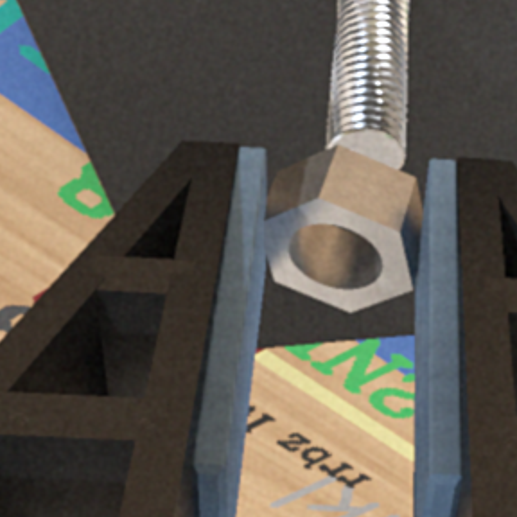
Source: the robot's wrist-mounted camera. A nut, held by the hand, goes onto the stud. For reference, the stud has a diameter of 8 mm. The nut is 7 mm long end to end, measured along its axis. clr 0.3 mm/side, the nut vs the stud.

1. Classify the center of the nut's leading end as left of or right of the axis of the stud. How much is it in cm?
left, 0.08 cm
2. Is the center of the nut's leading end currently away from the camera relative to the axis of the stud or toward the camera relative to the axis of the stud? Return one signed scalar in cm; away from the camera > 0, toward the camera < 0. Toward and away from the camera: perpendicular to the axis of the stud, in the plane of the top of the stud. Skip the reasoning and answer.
-0.55
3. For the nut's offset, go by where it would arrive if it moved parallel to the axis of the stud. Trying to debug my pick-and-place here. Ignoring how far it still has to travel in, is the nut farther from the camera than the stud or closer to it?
Closer
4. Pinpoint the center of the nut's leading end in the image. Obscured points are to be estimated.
(354, 201)
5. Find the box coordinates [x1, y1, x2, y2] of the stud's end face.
[326, 130, 403, 184]
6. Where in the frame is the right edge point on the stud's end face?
(403, 159)
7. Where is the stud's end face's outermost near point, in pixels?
(366, 130)
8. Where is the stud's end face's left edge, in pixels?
(326, 155)
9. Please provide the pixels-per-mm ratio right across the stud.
10.1
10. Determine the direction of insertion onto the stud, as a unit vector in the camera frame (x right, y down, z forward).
[-0.01, -0.70, 0.72]
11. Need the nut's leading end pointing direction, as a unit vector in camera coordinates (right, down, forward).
[0.19, -0.67, 0.72]
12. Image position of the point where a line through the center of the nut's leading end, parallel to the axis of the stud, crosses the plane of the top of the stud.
(359, 117)
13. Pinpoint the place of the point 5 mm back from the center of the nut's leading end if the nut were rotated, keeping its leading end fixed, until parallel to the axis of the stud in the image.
(351, 243)
